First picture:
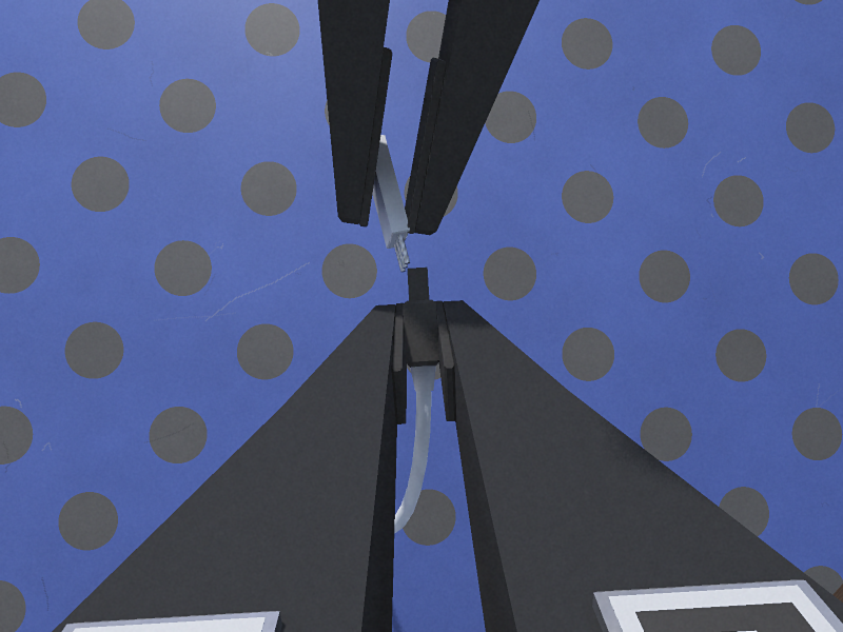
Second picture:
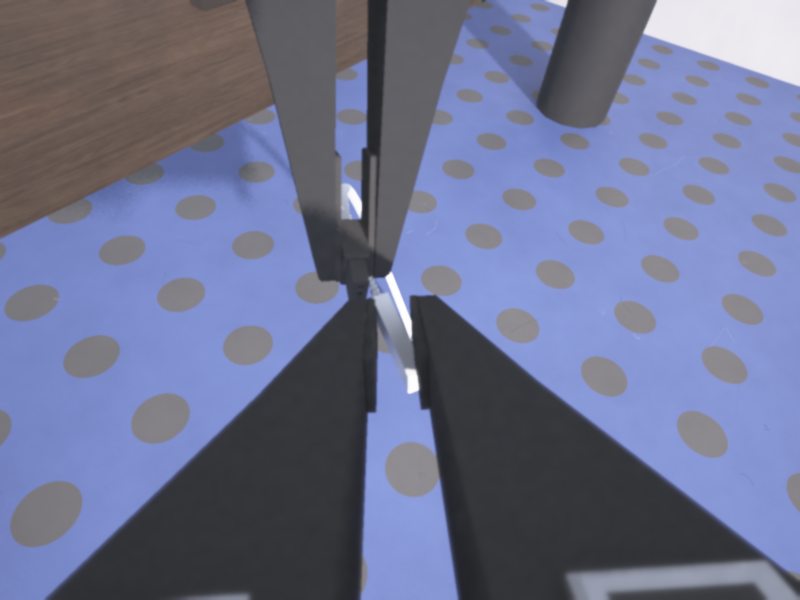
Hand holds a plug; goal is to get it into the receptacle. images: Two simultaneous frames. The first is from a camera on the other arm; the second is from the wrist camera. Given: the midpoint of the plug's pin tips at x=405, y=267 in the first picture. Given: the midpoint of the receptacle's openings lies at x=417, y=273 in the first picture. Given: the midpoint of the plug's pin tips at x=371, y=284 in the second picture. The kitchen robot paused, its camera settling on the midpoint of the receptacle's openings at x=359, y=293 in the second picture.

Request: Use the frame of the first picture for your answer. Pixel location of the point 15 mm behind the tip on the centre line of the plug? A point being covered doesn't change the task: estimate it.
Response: x=390, y=211

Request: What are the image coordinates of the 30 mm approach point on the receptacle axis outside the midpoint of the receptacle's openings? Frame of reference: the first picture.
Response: x=411, y=163

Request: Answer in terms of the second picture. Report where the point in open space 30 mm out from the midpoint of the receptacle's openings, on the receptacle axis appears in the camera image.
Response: x=377, y=386

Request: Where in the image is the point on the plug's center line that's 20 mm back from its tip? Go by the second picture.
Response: x=397, y=342

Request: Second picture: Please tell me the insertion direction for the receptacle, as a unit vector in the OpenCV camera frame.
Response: [-0.20, -0.83, 0.52]

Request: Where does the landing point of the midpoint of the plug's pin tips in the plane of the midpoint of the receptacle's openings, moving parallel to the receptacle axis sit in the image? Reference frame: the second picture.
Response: x=371, y=283

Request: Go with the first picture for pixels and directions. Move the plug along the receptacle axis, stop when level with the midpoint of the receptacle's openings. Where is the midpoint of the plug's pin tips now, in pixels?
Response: x=405, y=269

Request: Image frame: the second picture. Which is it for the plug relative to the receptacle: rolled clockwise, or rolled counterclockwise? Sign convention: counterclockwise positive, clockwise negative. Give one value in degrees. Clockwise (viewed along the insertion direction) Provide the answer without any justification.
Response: +11

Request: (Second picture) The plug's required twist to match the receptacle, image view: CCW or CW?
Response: CW

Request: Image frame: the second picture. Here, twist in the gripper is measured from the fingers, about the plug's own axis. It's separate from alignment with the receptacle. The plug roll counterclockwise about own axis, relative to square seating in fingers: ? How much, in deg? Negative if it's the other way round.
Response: -1

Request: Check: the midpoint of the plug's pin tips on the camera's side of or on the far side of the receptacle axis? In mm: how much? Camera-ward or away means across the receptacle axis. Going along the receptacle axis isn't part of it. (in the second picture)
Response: 4.3 mm to the camera's side

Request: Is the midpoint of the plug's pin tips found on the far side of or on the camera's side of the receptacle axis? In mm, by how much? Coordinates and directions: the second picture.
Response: 4.3 mm to the camera's side

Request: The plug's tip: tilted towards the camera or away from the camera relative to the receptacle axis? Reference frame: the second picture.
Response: Towards

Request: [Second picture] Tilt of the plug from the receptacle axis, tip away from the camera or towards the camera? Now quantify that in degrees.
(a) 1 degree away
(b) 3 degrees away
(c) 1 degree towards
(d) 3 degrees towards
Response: d

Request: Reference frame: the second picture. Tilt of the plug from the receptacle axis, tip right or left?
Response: Left

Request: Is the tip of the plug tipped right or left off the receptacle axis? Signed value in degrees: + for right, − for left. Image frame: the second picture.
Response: -11

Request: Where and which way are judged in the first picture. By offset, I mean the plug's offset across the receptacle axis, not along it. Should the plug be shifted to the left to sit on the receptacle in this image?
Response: No

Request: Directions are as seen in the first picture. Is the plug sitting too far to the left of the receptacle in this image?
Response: Yes

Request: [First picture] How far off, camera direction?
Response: 5.1 mm too close to the camera.
